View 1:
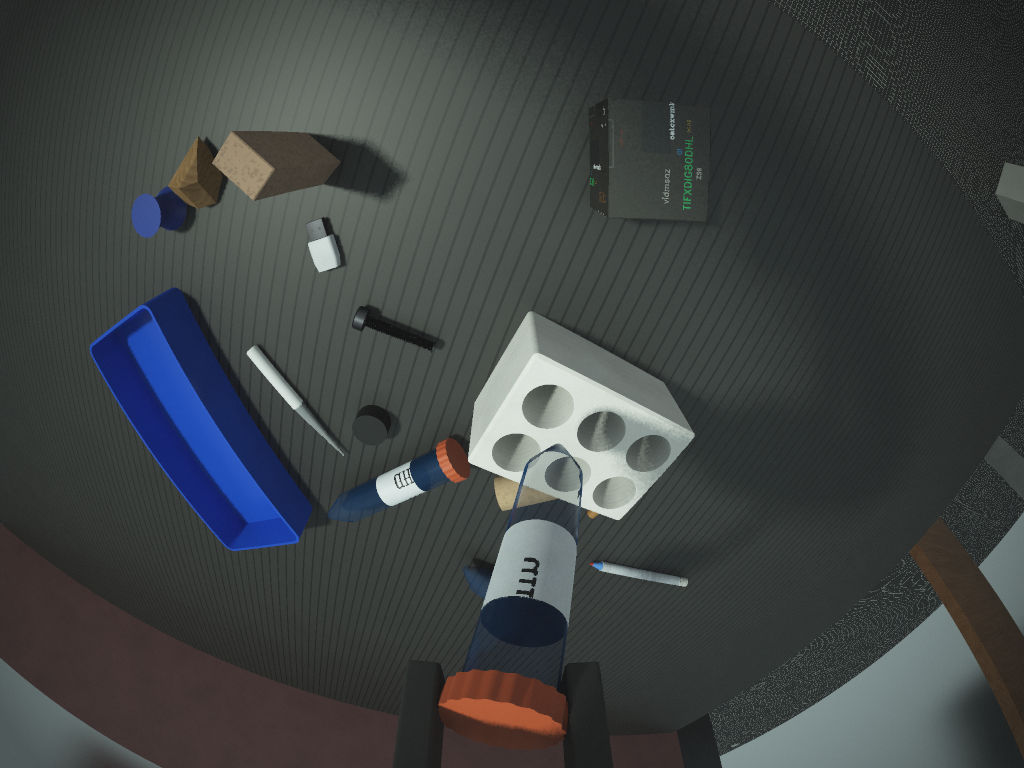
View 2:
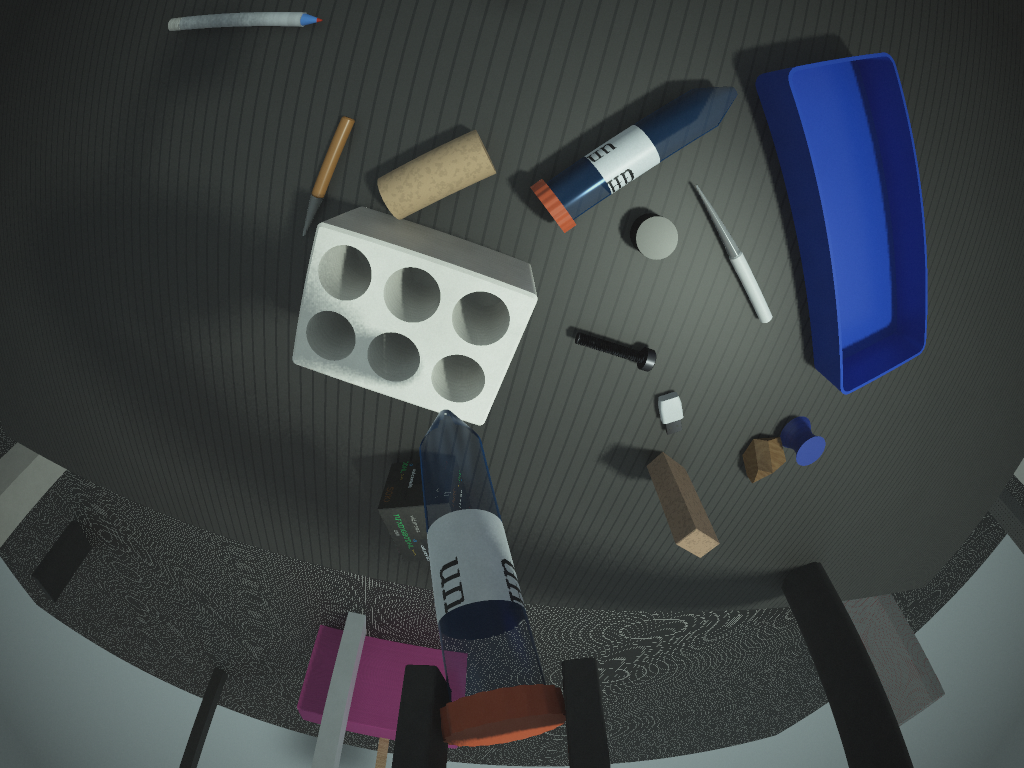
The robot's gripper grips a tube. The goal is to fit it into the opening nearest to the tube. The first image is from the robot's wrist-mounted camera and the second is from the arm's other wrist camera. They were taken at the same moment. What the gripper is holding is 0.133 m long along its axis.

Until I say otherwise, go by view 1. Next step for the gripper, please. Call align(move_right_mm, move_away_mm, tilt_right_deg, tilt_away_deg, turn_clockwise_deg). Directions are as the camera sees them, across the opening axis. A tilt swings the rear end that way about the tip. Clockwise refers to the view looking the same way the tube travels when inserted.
align(-1.7, -1.5, 10, 8, 0)
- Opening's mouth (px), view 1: (548, 407)
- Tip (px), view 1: (558, 449)
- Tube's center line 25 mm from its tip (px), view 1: (552, 480)
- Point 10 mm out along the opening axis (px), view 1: (549, 417)
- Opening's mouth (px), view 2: (458, 379)
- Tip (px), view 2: (445, 415)
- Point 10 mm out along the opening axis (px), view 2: (456, 389)
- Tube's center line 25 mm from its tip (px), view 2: (451, 452)
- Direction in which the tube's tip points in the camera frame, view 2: [-0.21, -0.54, 0.81]
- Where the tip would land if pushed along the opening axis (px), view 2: (453, 377)
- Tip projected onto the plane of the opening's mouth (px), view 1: (551, 409)

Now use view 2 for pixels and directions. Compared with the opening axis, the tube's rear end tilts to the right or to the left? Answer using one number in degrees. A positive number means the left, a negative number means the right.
-12
